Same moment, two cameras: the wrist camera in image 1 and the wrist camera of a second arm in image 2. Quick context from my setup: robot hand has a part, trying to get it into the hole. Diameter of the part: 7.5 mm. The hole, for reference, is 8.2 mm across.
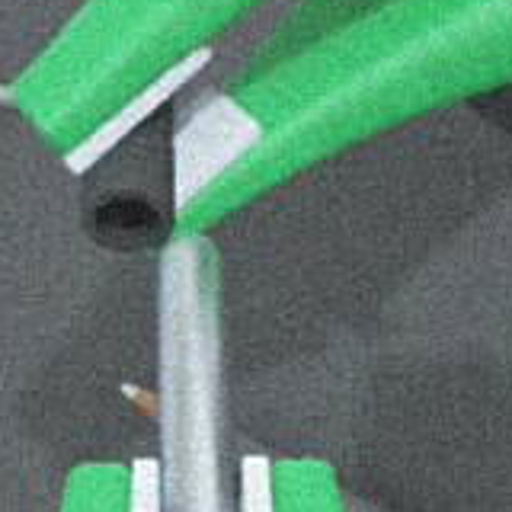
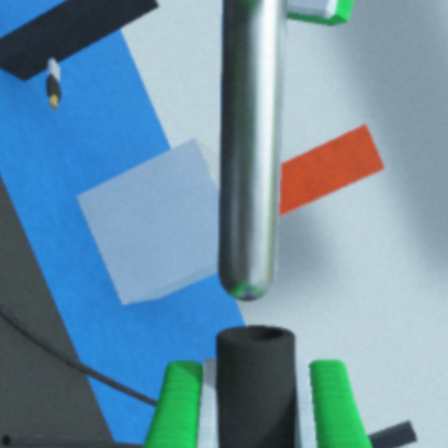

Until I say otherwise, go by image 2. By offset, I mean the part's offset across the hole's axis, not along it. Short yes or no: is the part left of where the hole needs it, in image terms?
Yes
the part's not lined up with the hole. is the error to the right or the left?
to the left
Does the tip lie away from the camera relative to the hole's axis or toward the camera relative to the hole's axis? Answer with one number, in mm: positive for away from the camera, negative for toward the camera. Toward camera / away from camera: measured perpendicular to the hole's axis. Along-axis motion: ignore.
-7.6
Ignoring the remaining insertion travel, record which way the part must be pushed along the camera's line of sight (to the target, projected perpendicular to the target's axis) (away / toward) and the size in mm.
Away, 7.6 mm
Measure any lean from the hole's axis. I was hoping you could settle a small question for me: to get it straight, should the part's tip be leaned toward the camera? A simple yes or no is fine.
Yes
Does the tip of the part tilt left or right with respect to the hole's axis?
left
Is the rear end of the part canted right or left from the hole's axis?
right
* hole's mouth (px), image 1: (127, 222)
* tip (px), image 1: (189, 244)
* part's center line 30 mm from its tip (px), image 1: (198, 464)
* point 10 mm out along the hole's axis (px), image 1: (126, 286)
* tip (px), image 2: (246, 300)
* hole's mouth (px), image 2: (255, 333)
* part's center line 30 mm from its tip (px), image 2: (253, 49)
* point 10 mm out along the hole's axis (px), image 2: (255, 264)
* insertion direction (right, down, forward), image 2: [0.01, 0.98, 0.20]
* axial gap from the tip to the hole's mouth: 6.2 mm
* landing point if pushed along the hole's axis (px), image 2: (246, 346)
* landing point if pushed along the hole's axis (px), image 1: (188, 205)
